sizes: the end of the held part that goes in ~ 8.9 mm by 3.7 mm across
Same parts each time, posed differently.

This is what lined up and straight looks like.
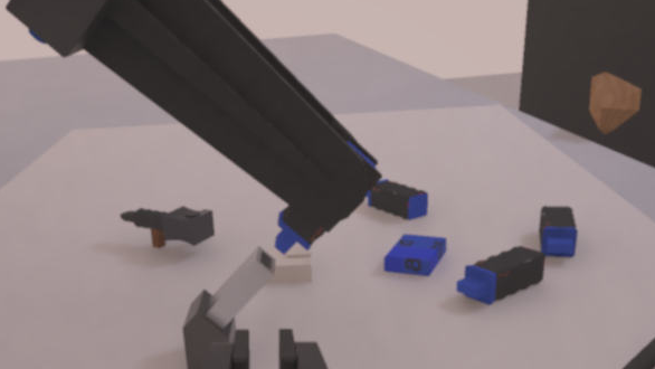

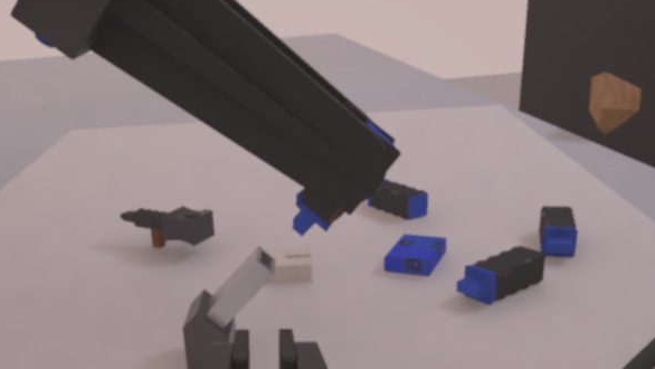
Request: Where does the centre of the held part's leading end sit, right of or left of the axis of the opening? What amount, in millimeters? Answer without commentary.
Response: 0 mm
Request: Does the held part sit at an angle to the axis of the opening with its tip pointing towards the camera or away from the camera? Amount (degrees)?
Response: 0 degrees
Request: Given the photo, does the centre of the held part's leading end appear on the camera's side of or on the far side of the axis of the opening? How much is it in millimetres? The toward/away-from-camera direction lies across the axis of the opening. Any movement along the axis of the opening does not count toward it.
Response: 0 mm

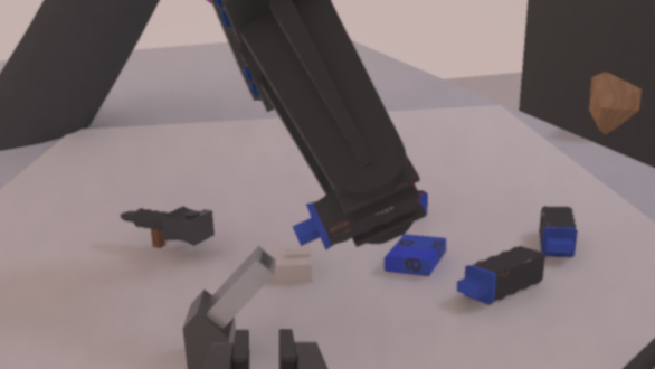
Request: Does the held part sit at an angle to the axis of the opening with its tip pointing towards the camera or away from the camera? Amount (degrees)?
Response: Towards, 16 degrees
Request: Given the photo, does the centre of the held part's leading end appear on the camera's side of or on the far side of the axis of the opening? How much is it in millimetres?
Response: Camera's side, 7 mm

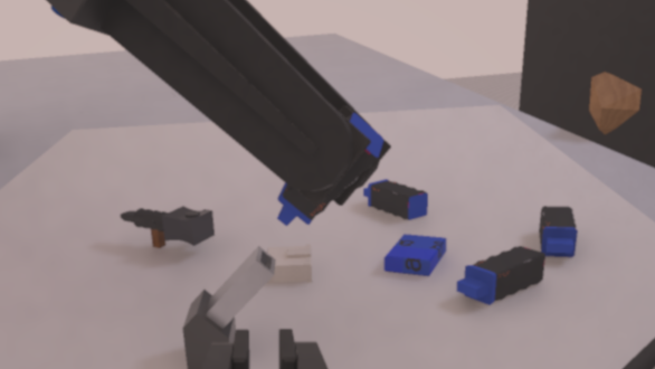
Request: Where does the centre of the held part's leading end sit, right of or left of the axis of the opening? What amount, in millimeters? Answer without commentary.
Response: Left, 5 mm
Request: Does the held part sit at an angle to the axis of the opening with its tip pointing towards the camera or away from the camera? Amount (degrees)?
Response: Away, 18 degrees

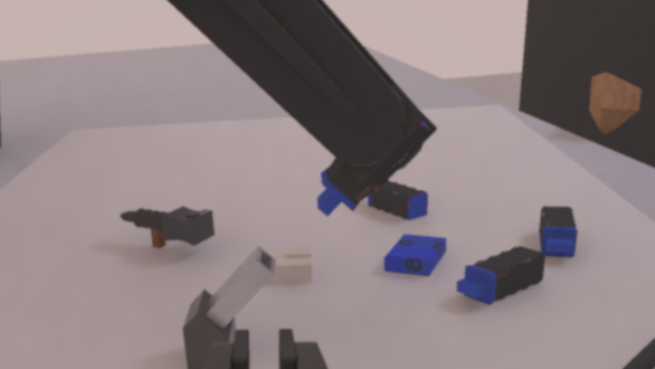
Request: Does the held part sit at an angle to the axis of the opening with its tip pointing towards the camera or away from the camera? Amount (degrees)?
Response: 0 degrees
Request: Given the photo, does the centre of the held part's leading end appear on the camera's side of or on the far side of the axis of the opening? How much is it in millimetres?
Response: Camera's side, 5 mm

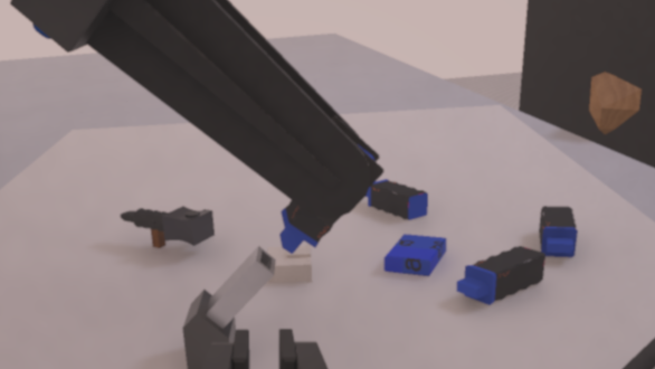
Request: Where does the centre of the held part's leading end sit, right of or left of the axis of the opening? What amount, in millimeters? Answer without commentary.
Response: Right, 1 mm
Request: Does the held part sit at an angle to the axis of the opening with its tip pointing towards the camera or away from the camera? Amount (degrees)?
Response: Away, 1 degree
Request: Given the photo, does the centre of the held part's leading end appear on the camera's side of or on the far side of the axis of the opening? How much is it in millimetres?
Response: Far side, 2 mm

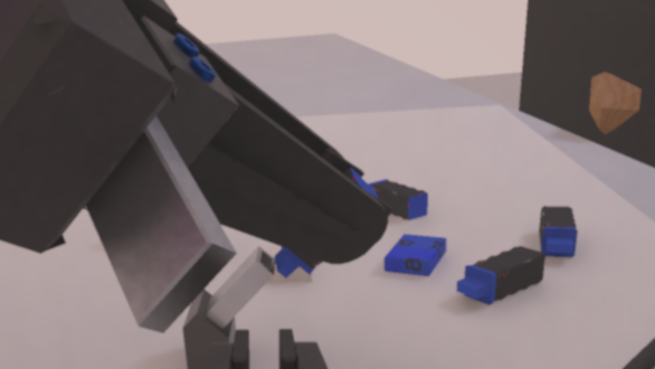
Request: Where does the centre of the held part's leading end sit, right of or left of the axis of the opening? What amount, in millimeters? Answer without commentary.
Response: Right, 4 mm

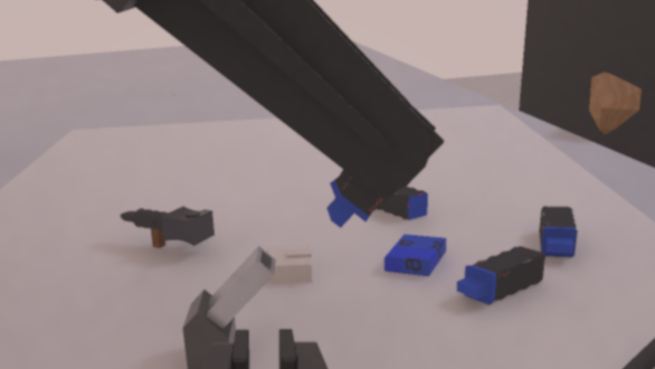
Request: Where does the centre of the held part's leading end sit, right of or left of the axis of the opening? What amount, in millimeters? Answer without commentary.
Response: Right, 6 mm
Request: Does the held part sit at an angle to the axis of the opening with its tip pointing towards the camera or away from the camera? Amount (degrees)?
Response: 0 degrees
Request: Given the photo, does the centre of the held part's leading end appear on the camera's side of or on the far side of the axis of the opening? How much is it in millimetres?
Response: Camera's side, 2 mm
